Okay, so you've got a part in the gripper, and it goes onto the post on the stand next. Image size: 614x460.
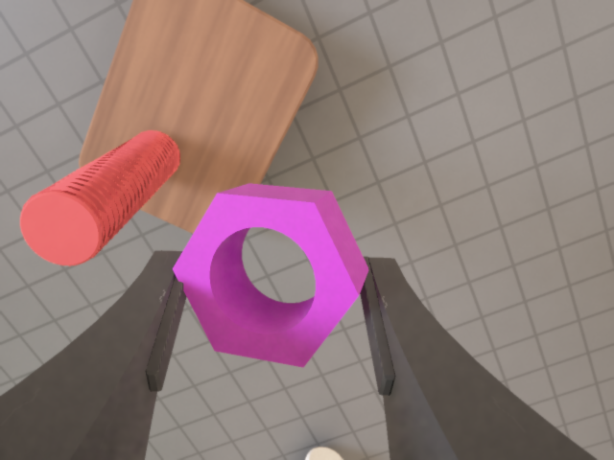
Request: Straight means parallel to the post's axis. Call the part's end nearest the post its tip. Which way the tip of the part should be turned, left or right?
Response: It should be turned to the left.

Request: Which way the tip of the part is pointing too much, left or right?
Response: It points too much to the right.

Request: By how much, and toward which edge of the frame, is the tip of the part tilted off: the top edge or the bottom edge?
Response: 10° toward the bottom edge

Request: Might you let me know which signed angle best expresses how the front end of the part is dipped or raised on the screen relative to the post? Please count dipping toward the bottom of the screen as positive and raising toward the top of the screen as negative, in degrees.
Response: +10°

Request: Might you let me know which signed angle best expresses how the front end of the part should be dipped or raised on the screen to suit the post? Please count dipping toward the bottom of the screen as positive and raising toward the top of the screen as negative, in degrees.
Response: -10°

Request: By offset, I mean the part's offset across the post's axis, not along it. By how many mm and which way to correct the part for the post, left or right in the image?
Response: 43.2 mm left

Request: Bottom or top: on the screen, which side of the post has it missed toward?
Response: bottom

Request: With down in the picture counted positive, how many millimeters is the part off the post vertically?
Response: 2.5 mm

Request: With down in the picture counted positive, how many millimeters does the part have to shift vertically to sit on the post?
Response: -2.5 mm
